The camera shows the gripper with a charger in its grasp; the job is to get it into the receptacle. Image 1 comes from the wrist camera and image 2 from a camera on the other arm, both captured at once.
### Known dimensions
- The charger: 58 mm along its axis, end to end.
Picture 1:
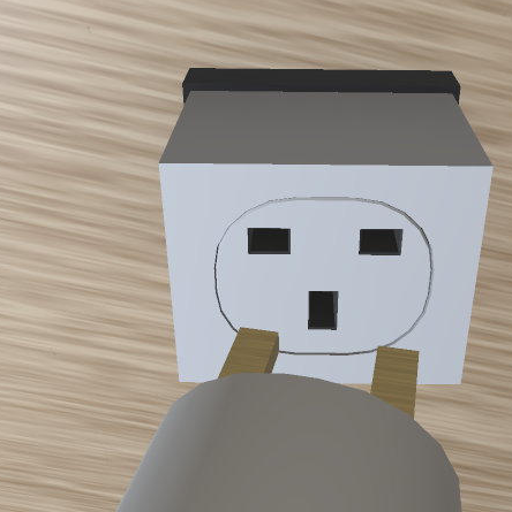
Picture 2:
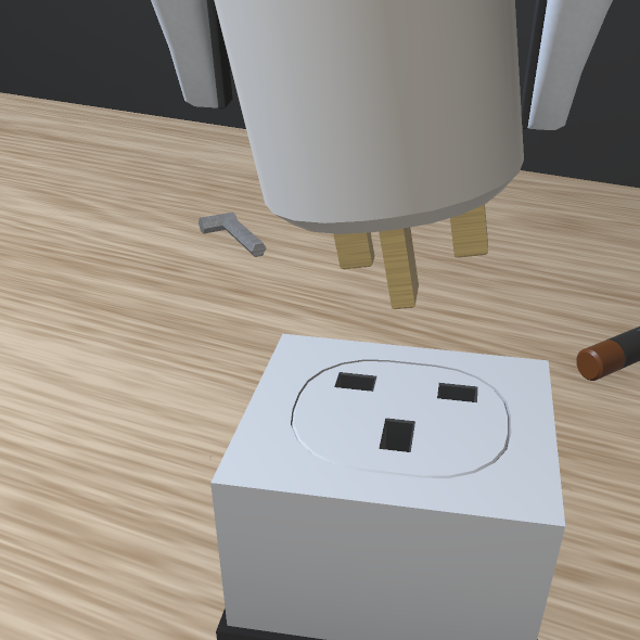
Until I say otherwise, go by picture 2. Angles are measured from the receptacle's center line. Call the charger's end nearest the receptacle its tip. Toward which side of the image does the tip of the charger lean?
Right
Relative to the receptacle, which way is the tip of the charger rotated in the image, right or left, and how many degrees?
Right, 12 degrees
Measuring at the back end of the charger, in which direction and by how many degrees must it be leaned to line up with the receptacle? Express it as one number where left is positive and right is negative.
-12°
